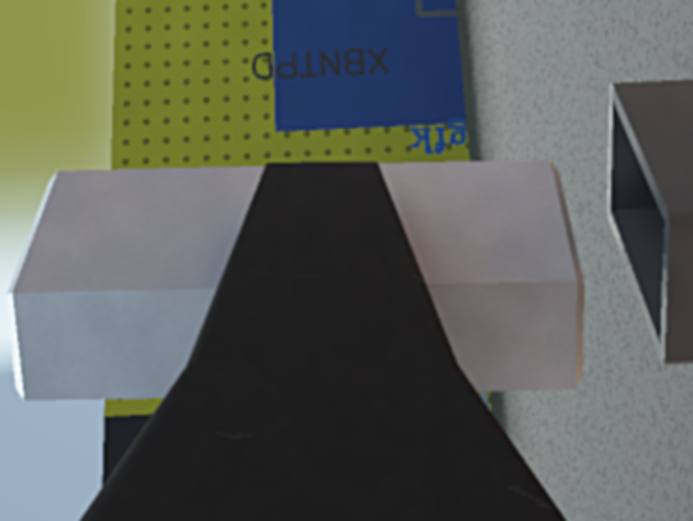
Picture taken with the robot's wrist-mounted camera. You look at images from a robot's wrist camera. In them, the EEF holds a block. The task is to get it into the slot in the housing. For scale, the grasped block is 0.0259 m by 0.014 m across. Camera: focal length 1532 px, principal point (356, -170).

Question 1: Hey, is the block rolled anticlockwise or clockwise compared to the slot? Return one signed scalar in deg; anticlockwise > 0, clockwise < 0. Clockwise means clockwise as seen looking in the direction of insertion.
0
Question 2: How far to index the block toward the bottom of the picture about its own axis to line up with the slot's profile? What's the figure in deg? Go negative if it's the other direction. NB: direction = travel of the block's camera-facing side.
0
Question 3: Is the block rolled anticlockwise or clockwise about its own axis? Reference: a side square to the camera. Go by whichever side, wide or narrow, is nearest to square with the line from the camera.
Clockwise
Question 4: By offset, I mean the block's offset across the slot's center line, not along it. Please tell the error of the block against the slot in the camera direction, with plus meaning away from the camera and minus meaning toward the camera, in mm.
+5.9 mm
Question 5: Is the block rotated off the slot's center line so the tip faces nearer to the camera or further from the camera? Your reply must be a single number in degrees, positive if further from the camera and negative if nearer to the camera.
-2
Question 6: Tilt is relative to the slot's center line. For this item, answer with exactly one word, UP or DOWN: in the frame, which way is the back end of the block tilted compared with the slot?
UP
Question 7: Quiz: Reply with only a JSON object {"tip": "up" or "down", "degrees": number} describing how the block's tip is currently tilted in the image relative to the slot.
{"tip": "down", "degrees": 2}
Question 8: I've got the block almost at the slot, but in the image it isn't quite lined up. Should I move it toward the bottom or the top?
top
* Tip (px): (570, 267)
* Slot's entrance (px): (635, 215)
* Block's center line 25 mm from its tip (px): (357, 272)
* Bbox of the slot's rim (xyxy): [610, 100, 664, 344]
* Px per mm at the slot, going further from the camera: 1.7
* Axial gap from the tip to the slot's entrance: 7.1 mm
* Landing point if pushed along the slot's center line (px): (630, 264)
